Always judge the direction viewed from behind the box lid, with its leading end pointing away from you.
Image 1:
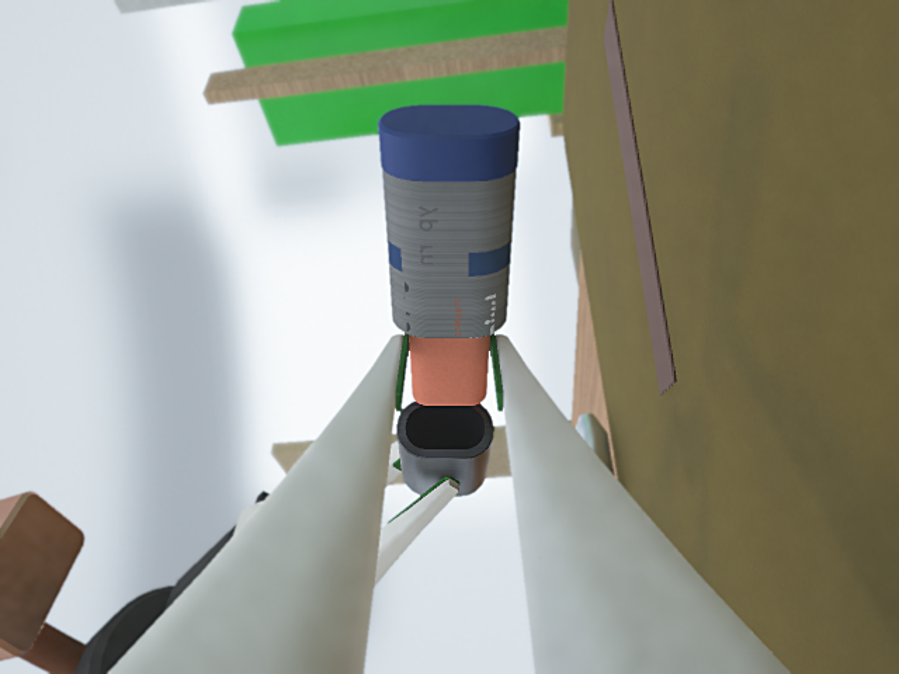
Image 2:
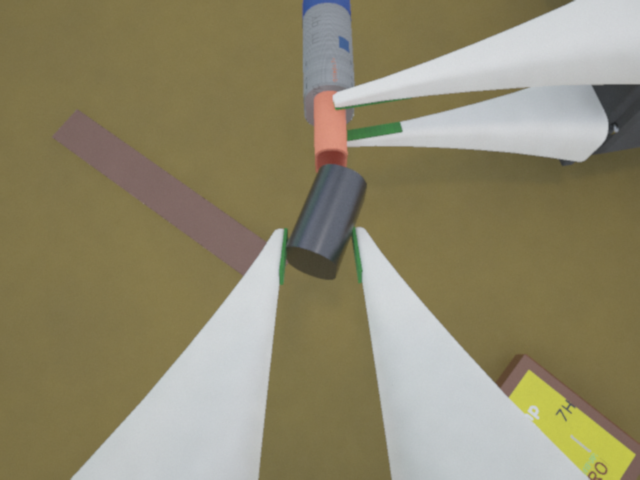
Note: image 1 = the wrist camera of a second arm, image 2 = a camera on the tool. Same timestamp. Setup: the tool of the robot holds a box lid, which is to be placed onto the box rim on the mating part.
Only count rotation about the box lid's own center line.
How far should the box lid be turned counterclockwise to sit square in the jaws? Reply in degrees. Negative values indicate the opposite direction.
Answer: 0
